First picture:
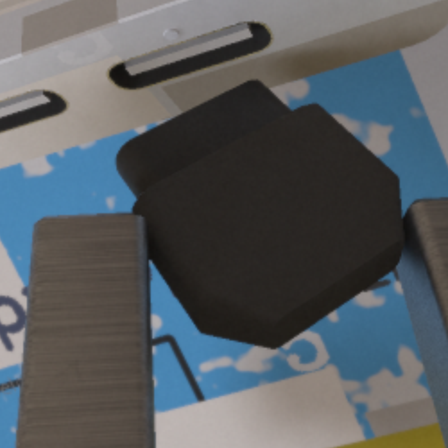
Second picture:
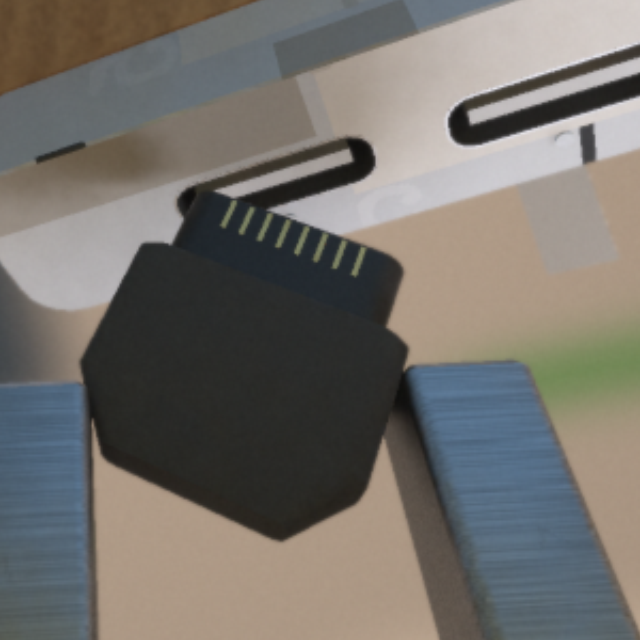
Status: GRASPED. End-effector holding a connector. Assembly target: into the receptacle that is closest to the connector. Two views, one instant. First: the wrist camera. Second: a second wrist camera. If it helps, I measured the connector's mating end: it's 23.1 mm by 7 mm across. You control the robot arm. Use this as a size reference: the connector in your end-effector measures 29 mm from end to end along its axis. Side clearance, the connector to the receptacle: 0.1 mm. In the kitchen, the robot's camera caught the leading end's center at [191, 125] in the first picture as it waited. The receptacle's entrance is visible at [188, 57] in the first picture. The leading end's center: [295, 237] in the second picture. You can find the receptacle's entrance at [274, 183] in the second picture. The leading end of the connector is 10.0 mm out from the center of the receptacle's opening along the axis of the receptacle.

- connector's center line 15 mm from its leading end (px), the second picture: [245, 358]
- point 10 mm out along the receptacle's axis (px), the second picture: [287, 246]
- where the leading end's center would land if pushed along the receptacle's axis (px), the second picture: [281, 174]
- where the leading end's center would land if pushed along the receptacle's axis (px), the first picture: [183, 63]

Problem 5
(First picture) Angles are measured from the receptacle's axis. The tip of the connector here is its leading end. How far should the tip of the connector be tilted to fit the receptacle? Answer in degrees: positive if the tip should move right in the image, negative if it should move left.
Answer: +27°

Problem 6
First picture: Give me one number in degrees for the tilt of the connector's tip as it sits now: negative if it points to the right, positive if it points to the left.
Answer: +27°

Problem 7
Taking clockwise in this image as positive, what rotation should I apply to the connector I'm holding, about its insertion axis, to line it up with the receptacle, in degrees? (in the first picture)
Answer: -24°

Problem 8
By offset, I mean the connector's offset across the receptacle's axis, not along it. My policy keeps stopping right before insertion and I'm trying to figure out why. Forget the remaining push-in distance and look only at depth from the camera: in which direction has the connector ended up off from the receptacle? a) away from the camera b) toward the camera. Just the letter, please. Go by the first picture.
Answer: a

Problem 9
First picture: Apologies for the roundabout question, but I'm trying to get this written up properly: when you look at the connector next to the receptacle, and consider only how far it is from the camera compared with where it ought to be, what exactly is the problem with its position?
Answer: It's too far from the camera

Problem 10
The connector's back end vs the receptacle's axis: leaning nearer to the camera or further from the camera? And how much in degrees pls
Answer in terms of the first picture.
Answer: 11 degrees nearer

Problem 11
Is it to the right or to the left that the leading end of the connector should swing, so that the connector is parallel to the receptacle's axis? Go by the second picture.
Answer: left

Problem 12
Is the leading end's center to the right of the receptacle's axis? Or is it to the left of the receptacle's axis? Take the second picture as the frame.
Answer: right
